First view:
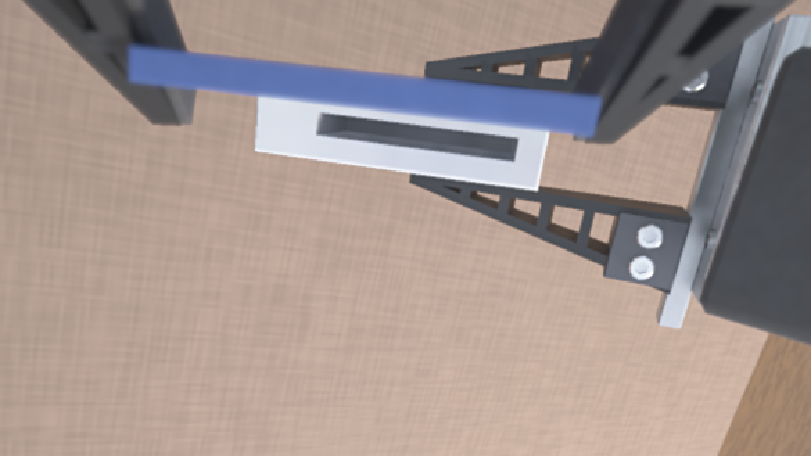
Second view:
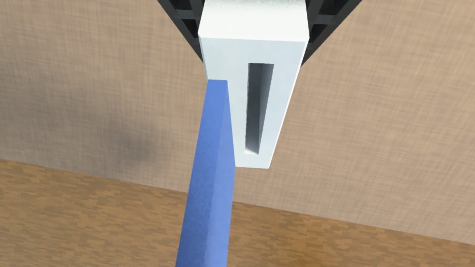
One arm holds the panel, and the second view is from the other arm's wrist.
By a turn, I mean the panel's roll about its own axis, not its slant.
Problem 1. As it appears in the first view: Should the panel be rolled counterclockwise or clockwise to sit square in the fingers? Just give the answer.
counterclockwise
